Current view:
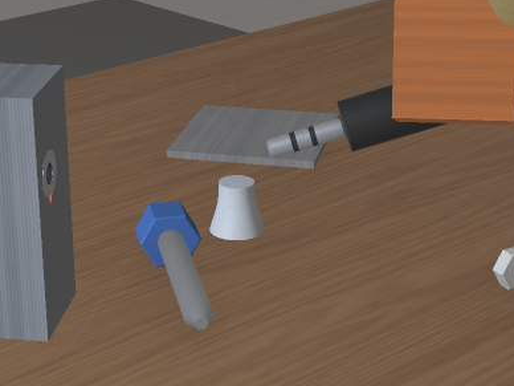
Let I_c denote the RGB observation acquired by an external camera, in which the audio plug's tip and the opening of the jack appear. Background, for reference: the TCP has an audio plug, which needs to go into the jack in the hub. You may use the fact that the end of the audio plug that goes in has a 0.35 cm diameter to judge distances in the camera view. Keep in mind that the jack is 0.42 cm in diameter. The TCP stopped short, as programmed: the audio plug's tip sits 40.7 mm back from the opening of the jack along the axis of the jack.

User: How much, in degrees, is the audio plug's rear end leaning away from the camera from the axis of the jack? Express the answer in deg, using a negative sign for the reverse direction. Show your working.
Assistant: If it were straight, the audio plug would be seen about 83° from end-on
It's seen about 89° from end-on
Its rear end leans 89 - 83 = 6° away from the camera, so its tip points toward the camera
Final answer: 6
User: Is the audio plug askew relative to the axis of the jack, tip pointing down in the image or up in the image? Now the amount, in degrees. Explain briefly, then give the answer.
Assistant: Tip at [268, 149]
20 mm back along its center line: [377, 116]
If it were straight, that would be at [382, 154]
The difference has a component of 37.5 px up in the image
At about 5.7 px/mm, that's 37.5 / 5.7 = 6.6 mm
Its rear end leans asin(6.6 / 20) = 19° that way, so its tip points down in the image
Final answer: Down, 19°
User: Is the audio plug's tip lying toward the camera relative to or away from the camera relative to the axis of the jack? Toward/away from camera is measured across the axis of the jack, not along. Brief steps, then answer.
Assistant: Tip at [268, 149], jack at [49, 173]
Gap along the axis ≈ 40.7 mm
Pushed straight in, it lands at [47, 139]
Its miss has a component of 3.1 px toward the camera
Scale that way ≈ 1.51 px/mm
Offset = 3.1 / 1.51 = 2.1 mm
Final answer: Toward
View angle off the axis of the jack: 74°
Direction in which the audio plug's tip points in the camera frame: [-0.95, 0.29, 0.09]
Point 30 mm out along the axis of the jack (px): [209, 181]
